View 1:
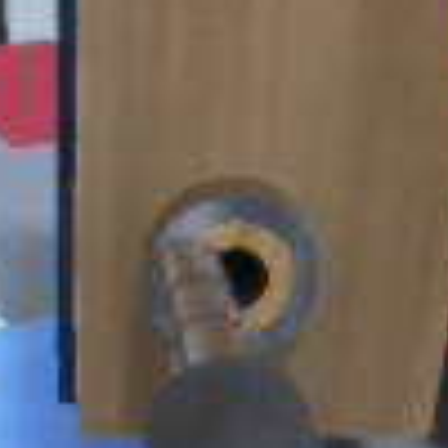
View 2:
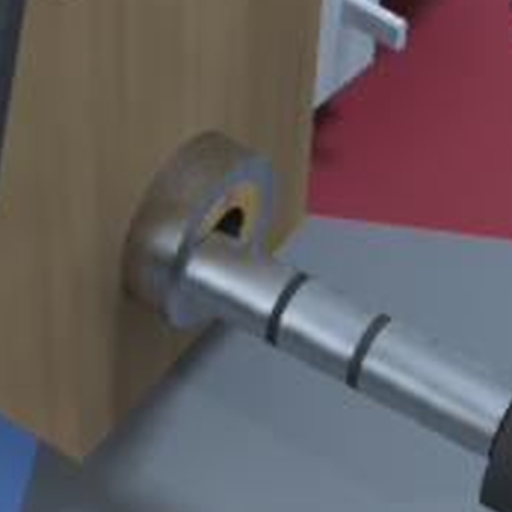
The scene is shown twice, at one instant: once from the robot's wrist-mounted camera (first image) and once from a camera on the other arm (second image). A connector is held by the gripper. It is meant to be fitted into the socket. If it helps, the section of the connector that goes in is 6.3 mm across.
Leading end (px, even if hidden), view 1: [187, 264]
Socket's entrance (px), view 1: [233, 280]
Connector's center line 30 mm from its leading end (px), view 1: [226, 430]
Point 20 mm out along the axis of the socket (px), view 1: [256, 384]
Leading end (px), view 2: [194, 260]
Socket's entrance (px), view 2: [221, 241]
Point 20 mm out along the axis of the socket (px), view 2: [425, 351]
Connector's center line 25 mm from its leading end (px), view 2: [461, 399]
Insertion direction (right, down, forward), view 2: [-0.82, -0.39, 0.42]
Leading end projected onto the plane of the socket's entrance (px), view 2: [192, 259]
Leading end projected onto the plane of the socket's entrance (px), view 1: [187, 263]
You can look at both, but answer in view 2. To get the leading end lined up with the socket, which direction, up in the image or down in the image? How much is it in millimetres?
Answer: Up, 2.5 mm
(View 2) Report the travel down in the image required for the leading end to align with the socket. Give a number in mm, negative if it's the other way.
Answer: -2.5
